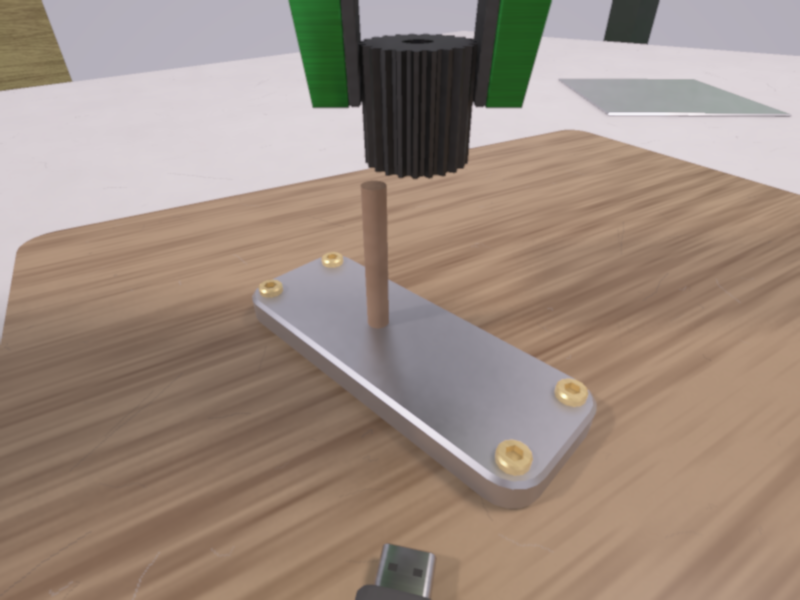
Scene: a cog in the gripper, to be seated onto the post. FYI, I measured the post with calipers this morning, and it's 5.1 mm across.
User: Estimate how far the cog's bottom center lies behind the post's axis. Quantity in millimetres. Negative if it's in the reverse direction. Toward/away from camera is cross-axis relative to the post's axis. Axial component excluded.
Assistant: 1.5
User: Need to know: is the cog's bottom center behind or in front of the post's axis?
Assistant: behind
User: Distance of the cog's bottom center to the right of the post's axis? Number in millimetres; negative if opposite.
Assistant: 8.3
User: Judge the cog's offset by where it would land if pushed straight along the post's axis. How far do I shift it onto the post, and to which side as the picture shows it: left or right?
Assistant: 8.3 mm to the left
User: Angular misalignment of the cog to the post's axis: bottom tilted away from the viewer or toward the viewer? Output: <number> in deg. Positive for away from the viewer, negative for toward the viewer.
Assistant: 2
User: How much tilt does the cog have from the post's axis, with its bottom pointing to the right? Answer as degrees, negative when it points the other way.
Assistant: 1
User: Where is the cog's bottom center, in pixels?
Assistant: (416, 159)
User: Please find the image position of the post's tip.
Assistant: (373, 185)
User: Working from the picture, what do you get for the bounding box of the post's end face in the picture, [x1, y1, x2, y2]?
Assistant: [360, 180, 386, 190]
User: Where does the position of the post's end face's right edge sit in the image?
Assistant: (386, 185)
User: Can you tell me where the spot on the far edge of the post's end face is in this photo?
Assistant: (374, 180)
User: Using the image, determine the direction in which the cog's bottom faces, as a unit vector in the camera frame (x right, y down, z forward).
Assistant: [0.01, 0.80, 0.60]
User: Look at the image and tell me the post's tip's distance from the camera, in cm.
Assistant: 9.1 cm
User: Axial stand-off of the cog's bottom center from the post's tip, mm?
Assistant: 4.5 mm
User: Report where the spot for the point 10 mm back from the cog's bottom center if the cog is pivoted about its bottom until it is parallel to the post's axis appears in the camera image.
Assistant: (417, 103)
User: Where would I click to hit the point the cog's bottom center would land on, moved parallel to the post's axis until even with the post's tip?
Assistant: (416, 182)
